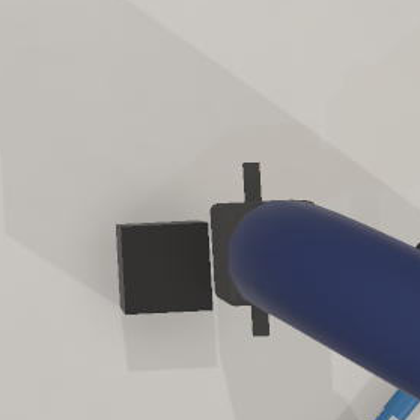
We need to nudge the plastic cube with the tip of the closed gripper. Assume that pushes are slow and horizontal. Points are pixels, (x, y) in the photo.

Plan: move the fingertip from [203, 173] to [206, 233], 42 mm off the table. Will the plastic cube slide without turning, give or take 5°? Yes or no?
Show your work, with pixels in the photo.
In the photo, it goes mostly down.
The center of mass is at [162, 266].
The push's line passes right of the center of mass.
Pushing down, right of the center of mass, turns it clockwise.
Answer: No
